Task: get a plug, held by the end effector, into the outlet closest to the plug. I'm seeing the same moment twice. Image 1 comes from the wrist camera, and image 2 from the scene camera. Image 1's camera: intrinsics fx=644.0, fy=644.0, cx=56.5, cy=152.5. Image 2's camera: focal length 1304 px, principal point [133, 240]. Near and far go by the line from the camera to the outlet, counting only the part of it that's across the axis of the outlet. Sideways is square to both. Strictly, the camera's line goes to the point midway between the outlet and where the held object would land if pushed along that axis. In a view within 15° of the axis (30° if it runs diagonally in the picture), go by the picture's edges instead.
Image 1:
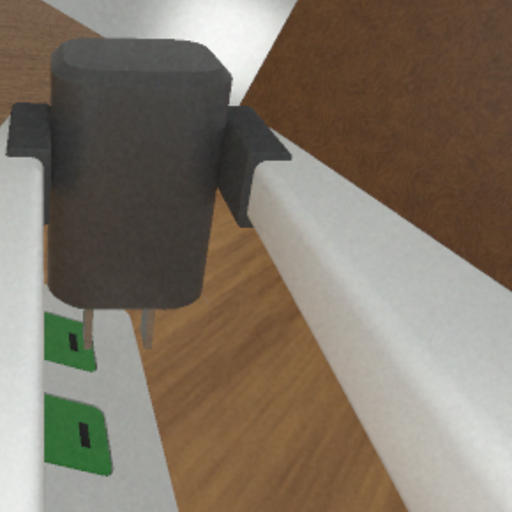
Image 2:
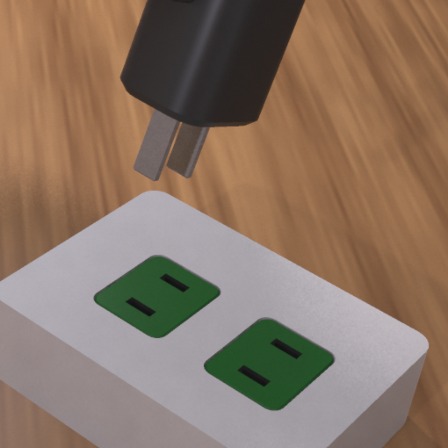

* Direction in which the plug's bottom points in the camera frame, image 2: [-0.33, 0.88, 0.34]
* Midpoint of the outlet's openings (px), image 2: [157, 294]
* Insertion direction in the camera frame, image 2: [-0.10, 0.79, 0.60]
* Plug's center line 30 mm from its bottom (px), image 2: [209, 47]
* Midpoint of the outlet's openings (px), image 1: [60, 428]
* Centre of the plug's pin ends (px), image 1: [116, 340]
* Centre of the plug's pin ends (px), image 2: [161, 174]
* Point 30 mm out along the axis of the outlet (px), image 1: [111, 336]
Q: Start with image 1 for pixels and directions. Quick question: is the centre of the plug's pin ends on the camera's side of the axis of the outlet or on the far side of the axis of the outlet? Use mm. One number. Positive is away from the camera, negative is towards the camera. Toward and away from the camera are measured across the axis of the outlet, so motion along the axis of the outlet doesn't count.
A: -3.5
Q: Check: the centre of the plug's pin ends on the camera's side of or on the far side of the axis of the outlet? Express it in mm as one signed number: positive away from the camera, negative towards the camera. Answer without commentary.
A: -3.5
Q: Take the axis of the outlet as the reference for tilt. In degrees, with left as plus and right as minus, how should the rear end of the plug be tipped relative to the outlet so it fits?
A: -19°
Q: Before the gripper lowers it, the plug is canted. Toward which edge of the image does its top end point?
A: Left
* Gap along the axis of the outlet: 32.2 mm
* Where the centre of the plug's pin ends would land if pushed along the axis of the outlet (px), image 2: [146, 286]
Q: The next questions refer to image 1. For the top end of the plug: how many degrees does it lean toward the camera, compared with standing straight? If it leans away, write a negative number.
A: +9°
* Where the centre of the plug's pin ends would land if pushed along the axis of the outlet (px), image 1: [59, 441]
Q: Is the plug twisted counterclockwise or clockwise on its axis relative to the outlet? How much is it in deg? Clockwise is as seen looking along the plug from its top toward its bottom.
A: Clockwise, 2 degrees
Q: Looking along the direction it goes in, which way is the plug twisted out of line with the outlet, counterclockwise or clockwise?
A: It's twisted 2° clockwise out of line.
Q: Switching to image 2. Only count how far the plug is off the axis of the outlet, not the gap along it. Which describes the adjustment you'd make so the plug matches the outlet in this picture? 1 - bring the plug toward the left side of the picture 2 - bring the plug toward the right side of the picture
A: 2
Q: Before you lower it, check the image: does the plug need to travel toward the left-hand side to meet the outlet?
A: No
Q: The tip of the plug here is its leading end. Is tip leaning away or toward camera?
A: toward
